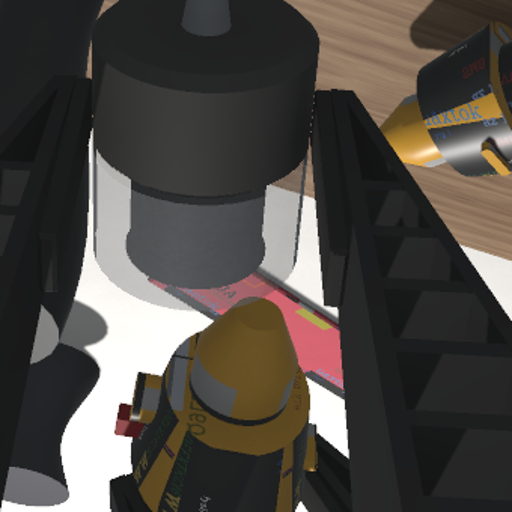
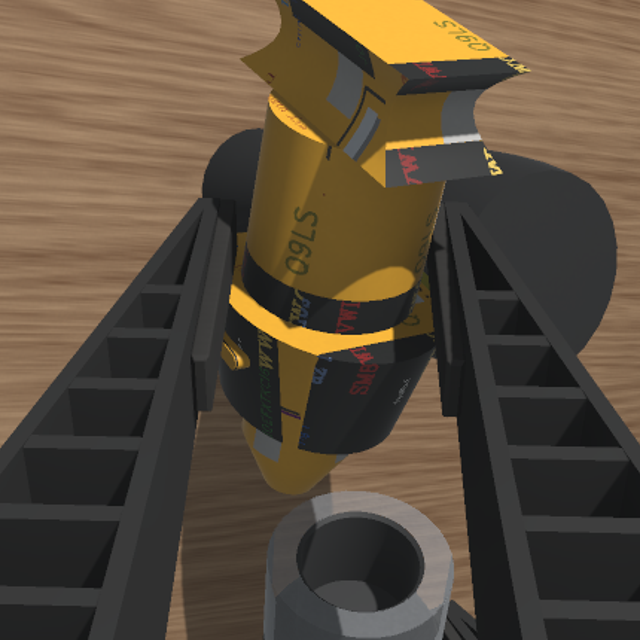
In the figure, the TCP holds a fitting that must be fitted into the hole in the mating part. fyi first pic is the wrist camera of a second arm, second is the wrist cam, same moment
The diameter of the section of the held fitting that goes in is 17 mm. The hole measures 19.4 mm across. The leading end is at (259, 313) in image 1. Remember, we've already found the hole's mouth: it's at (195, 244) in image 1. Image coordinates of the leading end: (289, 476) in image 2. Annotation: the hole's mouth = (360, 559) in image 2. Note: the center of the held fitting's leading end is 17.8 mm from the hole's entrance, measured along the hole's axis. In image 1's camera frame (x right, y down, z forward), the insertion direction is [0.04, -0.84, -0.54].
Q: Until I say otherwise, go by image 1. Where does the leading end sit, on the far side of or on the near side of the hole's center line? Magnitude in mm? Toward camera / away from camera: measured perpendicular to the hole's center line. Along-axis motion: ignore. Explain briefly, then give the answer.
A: Image 1: leading end at (259, 313), hole at (195, 244)
Image 2: leading end at (289, 476), hole at (360, 559)
Let g be the gap along the axis, d the offset away from image 1's camera, and s the offset to the right in image 1
s ≈ 10.5 mm
In image 1 it looks 10.5 mm out along the axis: 0.79 g - 0.61 d + 0.02 s = 10.5
In image 2 it looks 10.8 mm out along the axis: 0.65 g + 0.61 d - 0.45 s = 10.8
Solving: g = 17.9 mm, d = 6.3 mm
Answer: 6.3 mm to the far side
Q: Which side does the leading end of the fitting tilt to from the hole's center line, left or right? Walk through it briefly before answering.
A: Leading end at (259, 313)
30 mm back along its center line: (223, 439)
If it were straight, that would be at (247, 445)
The difference has a component of 24.0 px left
At about 5.77 px/mm, that's 24.0 / 5.77 = 4.2 mm
Its rear end leans asin(4.2 / 30) = 8° that way, so its leading end points right
Answer: Right
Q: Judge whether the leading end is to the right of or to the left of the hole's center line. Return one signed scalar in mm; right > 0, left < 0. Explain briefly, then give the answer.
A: Leading end at (259, 313), hole at (195, 244)
Gap along the axis ≈ 17.8 mm
Pushed straight in, it lands at (266, 223)
Its miss has a component of 69.9 px right
Scale that way ≈ 6.68 px/mm
Offset = 69.9 / 6.68 = 10.5 mm
Answer: 10.5
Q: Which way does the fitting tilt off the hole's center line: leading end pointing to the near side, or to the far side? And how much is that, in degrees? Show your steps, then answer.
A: Leading end at (259, 313)
30 mm back along its center line: (223, 439)
If it were straight, that would be at (247, 445)
The difference has a component of 2.8 px to the far side
At about 4.28 px/mm, that's 2.8 / 4.28 = 0.7 mm
Its rear end leans asin(0.7 / 30) = 1° that way, so its leading end points to the near side
Answer: 1° to the near side
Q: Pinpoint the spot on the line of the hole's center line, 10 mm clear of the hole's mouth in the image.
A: (192, 296)
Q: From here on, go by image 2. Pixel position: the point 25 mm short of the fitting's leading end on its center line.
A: (316, 343)
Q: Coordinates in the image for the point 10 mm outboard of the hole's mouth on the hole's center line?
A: (365, 517)
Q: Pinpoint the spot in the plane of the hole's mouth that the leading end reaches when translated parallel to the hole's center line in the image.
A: (284, 554)
